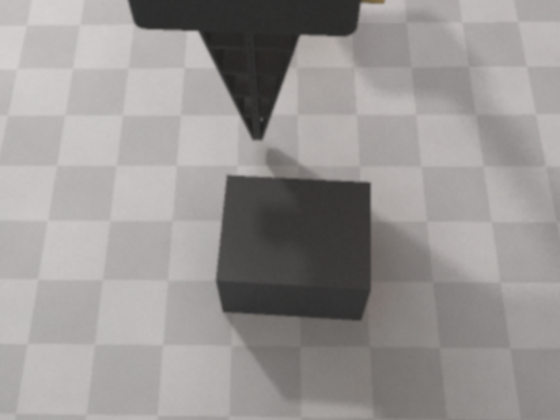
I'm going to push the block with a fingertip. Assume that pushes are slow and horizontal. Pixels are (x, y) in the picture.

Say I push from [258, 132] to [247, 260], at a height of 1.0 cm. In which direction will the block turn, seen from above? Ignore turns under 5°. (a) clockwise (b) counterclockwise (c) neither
b
